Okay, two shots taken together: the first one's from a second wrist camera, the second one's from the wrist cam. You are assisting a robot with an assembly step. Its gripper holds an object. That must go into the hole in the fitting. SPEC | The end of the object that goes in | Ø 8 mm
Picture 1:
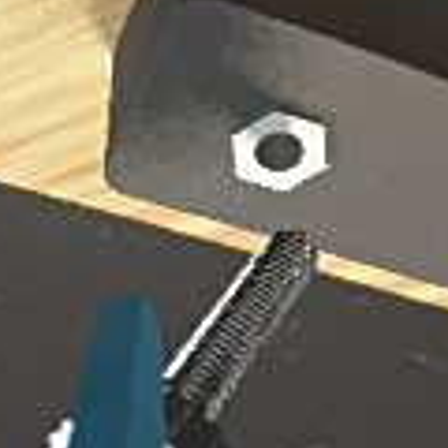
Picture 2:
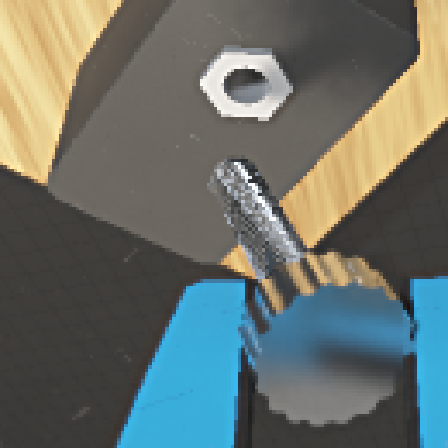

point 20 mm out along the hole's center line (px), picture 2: (238, 166)
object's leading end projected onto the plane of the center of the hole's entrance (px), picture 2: (243, 89)
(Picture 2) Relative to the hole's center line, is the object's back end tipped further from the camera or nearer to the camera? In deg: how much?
nearer, 24°
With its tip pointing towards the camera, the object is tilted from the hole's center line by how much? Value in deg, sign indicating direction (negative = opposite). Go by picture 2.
-24
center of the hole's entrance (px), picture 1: (279, 152)
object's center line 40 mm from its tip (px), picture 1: (178, 412)
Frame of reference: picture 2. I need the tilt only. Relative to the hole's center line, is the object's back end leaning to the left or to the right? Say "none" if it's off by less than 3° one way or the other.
right
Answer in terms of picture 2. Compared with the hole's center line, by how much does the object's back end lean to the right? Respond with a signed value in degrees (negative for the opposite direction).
14
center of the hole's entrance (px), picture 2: (246, 86)
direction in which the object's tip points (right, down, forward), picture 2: [-0.30, -0.39, 0.87]
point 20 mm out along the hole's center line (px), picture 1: (288, 238)
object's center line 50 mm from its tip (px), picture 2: (325, 338)
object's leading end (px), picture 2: (234, 178)
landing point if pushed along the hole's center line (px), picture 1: (284, 154)
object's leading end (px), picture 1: (294, 250)
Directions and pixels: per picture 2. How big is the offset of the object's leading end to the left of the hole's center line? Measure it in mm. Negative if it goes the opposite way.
0.4
